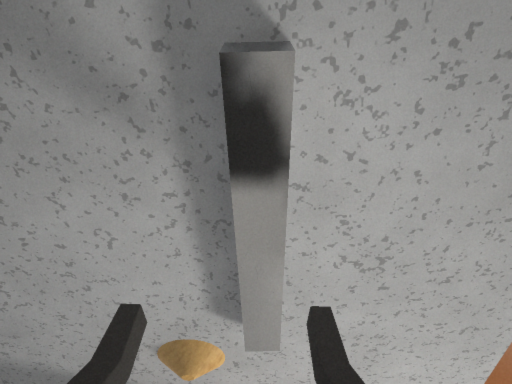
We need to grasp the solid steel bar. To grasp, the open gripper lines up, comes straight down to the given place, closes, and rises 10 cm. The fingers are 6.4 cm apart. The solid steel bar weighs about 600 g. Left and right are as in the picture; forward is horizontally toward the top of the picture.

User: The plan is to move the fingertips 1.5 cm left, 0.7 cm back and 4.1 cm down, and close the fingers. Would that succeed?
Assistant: No.
